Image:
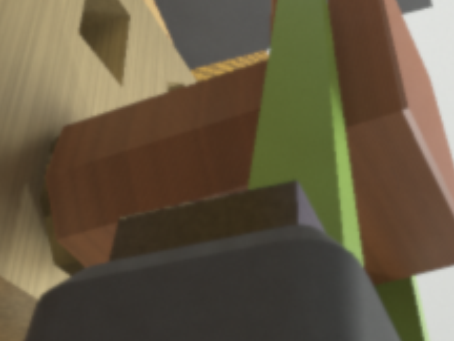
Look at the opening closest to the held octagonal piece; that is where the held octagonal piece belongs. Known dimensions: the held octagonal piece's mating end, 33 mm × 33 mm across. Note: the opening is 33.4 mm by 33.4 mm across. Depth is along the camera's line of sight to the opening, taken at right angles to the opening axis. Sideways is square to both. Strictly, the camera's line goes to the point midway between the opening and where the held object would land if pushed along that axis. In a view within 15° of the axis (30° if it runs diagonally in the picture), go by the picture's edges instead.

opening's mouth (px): (80, 200)
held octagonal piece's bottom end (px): (92, 189)
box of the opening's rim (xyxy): [43, 128, 111, 280]
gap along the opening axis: 0.0040 m
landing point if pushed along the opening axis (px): (77, 192)
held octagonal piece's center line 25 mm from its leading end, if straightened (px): (186, 165)
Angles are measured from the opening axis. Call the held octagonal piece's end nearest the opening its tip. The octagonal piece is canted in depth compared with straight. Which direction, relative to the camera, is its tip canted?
Away from the camera
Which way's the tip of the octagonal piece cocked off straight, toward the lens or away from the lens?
Away
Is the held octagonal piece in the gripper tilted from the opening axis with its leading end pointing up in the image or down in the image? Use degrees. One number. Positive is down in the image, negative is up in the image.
2
